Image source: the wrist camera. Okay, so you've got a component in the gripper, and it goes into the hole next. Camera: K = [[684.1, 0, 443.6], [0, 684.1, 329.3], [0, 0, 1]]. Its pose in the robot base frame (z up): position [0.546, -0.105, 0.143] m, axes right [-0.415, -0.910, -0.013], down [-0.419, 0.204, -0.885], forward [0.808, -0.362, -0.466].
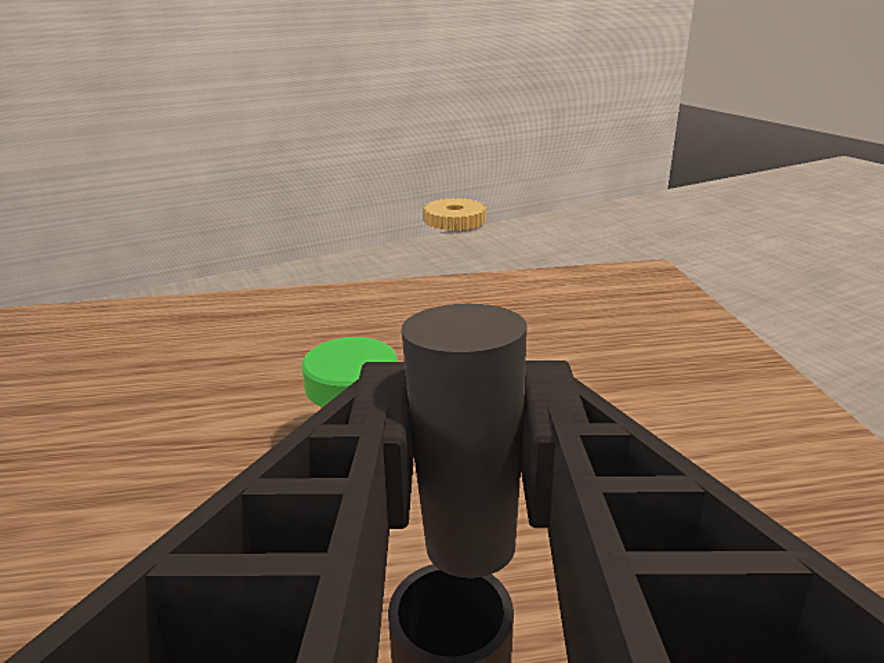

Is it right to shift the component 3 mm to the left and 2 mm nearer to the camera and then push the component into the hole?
Not yet. Swing the component's rear end 4.8° nearer to the camera, pivoting on its lower end. Then make that move, and push it straight in.
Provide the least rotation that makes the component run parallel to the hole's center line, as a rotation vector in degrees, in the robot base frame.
[-1, -5, 0]
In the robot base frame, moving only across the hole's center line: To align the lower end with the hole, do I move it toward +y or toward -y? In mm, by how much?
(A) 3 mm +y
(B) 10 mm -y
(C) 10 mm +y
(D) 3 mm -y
A
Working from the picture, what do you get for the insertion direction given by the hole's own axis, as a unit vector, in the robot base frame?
[0.00, 0.00, -1.00]
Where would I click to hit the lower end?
x=470, y=545
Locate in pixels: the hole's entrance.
x=450, y=609
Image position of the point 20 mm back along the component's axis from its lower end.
x=466, y=414
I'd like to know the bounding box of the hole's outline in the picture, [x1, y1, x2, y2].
[397, 568, 503, 656]
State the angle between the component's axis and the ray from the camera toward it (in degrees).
49.5°
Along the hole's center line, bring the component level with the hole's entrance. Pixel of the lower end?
x=470, y=599
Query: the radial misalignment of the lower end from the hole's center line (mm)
3 mm
